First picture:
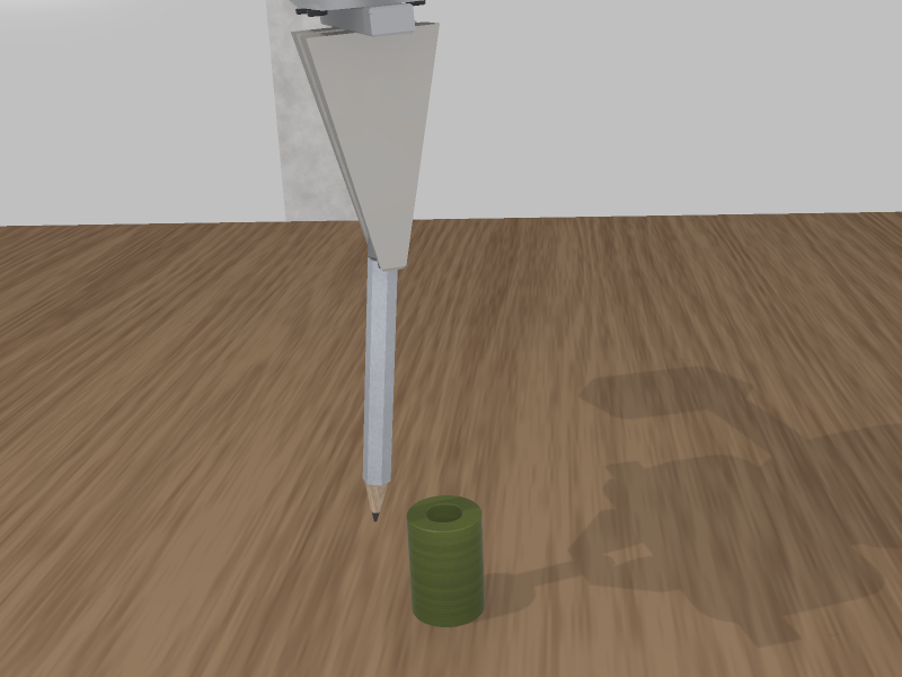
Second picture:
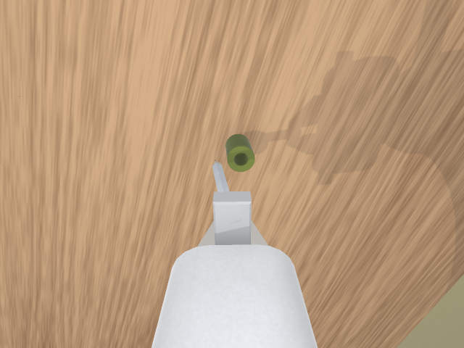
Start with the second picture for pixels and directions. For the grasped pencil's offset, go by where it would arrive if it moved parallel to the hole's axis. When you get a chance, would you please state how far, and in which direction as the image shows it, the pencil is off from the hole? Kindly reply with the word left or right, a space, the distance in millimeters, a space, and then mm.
left 21.3 mm
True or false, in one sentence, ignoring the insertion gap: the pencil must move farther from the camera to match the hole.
True, it must move farther from the camera.
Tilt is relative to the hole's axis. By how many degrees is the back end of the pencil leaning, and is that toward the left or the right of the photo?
5.0°, toward the right.
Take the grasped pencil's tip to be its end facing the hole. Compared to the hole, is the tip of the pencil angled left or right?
Left.
